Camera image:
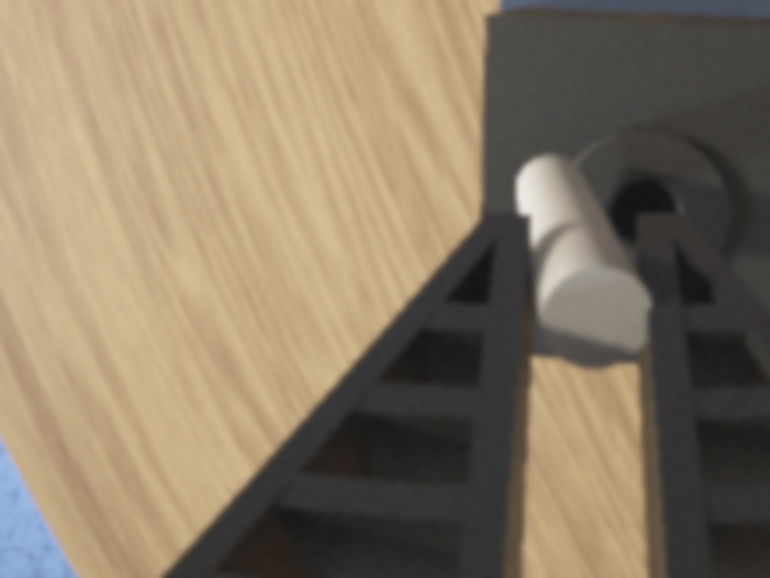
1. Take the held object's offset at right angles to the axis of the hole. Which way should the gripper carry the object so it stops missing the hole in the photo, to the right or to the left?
It should carry it to the right.
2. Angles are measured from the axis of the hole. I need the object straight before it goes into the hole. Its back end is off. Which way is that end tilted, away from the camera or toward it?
Toward the camera.
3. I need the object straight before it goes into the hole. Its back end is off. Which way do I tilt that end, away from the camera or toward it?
Away from the camera.
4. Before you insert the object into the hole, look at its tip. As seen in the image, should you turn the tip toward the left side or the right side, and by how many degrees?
The right side, 11.2 degrees
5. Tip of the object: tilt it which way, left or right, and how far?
11.2° to the right
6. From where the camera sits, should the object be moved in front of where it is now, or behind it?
behind
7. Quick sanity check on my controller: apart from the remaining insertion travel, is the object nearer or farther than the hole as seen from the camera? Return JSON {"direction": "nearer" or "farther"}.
{"direction": "nearer"}
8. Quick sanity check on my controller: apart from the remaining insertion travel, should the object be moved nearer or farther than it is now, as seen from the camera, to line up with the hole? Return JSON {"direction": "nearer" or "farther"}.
{"direction": "farther"}
